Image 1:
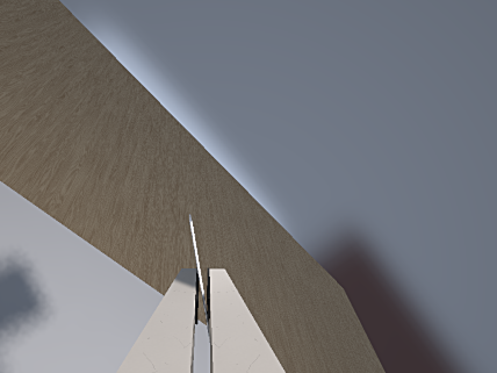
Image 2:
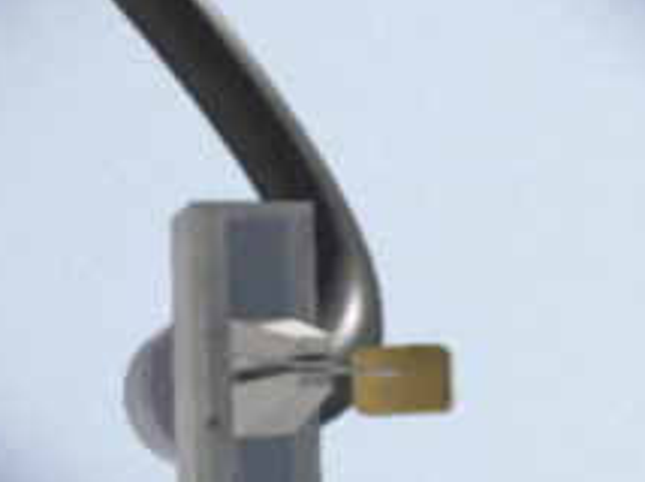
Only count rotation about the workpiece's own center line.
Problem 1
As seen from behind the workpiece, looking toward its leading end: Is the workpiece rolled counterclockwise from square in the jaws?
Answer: Yes
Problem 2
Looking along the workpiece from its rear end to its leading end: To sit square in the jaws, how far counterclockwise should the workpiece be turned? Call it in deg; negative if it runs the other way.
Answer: -10
